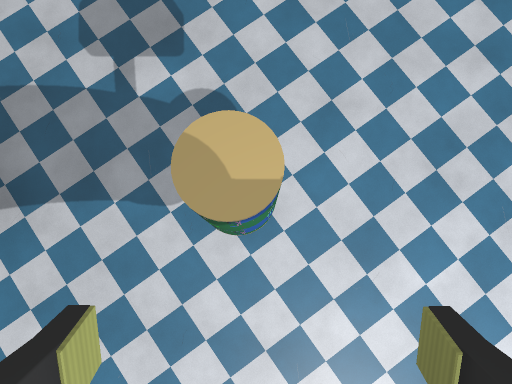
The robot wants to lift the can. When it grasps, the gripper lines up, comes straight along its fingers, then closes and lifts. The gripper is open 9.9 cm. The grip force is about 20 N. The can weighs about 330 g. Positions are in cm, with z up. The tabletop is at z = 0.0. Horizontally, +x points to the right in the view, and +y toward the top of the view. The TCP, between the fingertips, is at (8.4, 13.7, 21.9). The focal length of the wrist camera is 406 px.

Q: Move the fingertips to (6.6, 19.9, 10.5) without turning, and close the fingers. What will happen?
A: It's held firmly, and lifts cleanly.

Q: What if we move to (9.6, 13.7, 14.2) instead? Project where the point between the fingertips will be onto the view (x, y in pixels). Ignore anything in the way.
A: (283, 308)

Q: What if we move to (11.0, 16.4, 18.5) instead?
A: (323, 250)

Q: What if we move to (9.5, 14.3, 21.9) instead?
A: (292, 314)

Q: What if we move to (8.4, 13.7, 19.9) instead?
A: (258, 324)

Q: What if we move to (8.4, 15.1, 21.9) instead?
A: (258, 288)

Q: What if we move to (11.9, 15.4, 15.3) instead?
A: (332, 273)

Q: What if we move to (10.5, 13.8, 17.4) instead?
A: (308, 312)

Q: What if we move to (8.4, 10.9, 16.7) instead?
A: (258, 383)
